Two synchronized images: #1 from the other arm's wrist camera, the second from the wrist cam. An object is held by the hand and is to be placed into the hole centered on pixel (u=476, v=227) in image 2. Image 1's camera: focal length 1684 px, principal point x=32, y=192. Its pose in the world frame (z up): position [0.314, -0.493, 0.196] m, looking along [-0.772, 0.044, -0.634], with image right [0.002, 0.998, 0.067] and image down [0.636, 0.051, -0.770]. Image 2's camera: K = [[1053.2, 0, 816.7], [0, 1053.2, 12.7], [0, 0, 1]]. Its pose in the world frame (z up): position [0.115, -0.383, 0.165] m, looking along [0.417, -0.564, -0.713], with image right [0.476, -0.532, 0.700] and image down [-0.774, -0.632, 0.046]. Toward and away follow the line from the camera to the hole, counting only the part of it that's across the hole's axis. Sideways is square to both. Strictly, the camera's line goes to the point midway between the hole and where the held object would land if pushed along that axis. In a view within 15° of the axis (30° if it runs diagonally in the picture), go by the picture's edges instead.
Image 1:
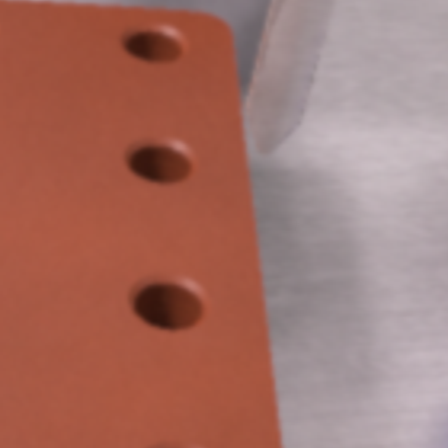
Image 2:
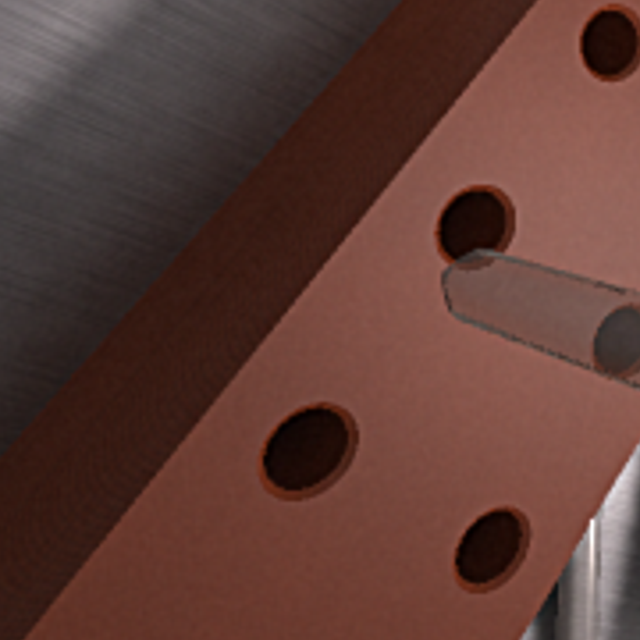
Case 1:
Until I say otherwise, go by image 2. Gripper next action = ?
Swing the object's rear end 3.8° toward the bottom of the picture, pivoting on its tip. Move the object 7 mm toward the top of the picture and 13 mm further from the camera. Then push it straight in.
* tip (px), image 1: x=264, y=151
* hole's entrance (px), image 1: x=169, y=301
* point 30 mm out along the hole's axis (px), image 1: x=195, y=142
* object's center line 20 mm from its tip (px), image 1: x=292, y=42
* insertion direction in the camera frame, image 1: [-0.07, 0.77, 0.63]
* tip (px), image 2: x=448, y=276
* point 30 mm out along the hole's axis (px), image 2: x=592, y=274
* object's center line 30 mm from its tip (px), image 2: x=592, y=323
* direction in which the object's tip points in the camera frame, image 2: [-0.71, 0.02, 0.70]
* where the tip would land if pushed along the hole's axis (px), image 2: x=372, y=238
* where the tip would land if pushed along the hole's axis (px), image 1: x=241, y=265
